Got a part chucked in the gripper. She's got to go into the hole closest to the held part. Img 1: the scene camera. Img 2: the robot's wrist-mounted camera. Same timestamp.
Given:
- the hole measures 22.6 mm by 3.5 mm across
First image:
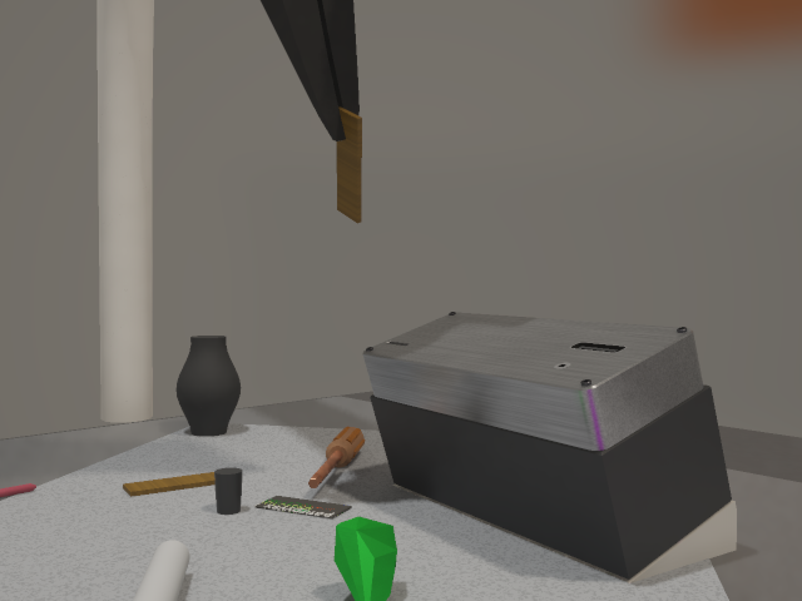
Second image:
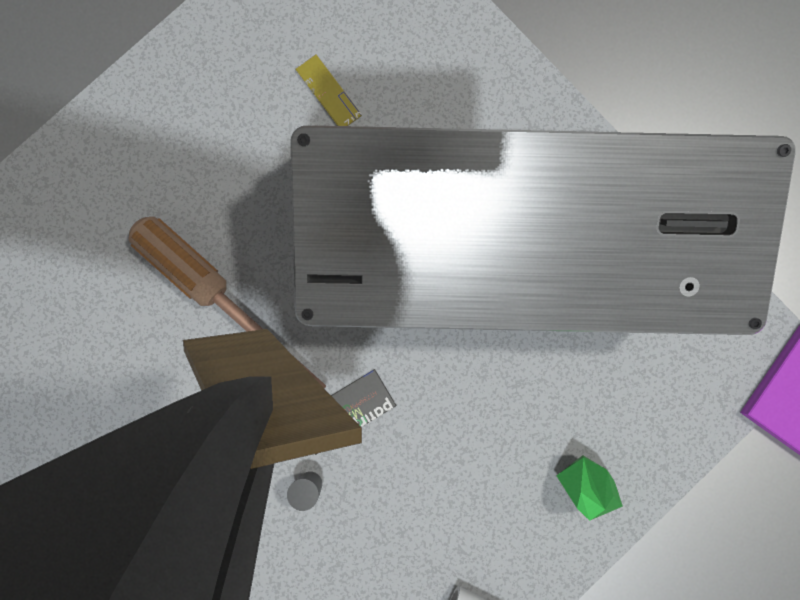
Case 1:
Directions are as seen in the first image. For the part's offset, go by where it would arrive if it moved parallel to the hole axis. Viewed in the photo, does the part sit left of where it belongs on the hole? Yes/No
Yes
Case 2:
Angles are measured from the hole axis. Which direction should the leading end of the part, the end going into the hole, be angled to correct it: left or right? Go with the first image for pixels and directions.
right
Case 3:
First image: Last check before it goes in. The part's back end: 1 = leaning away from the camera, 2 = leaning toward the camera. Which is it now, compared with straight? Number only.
2
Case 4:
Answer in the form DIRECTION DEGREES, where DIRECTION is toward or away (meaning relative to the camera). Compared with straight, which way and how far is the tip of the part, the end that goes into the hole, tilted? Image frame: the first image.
away 24
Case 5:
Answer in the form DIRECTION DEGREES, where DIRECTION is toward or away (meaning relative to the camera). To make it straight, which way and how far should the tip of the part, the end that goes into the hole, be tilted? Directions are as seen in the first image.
toward 24
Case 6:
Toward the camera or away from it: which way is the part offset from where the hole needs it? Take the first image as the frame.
Away
